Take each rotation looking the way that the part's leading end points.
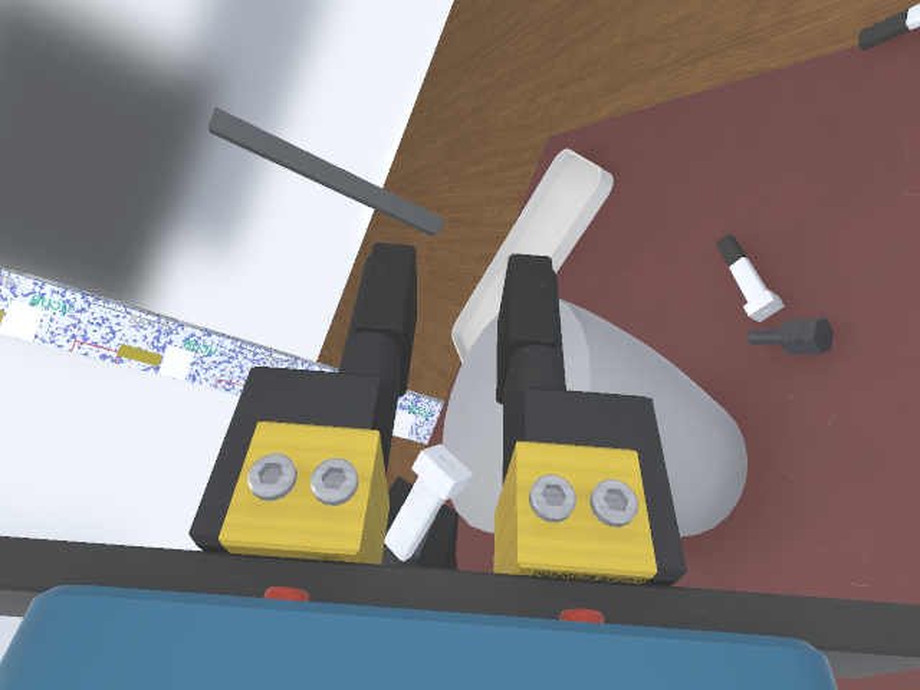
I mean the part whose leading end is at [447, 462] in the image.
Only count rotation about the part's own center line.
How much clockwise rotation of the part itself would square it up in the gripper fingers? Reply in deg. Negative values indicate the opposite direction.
17
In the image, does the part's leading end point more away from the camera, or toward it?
Toward
